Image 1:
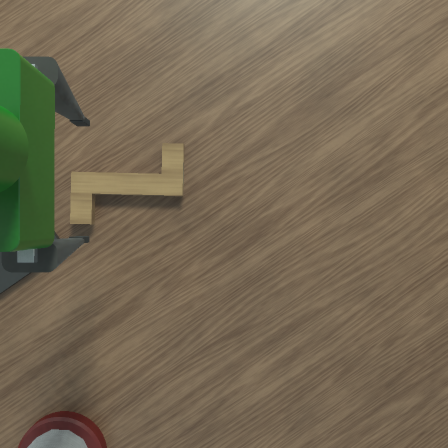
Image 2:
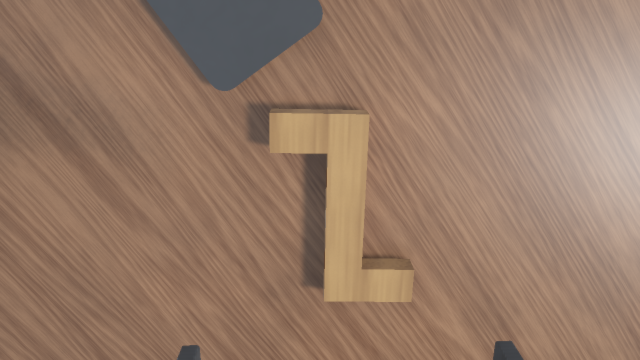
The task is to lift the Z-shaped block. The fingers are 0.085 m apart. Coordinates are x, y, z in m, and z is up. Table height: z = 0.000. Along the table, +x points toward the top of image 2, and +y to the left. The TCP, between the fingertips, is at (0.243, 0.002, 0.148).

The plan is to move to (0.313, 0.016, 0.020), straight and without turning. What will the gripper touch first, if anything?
Nothing

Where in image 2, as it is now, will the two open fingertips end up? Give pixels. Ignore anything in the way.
(219, 72) and (387, 71)

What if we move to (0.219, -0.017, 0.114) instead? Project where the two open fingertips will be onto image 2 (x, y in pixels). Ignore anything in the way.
(276, 349) and (501, 346)

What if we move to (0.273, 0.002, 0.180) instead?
(154, 340) and (567, 335)

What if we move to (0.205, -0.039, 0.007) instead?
(325, 253) and (465, 251)

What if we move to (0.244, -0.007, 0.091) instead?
(255, 262) and (464, 260)

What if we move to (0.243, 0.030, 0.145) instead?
(107, 353) and (394, 349)
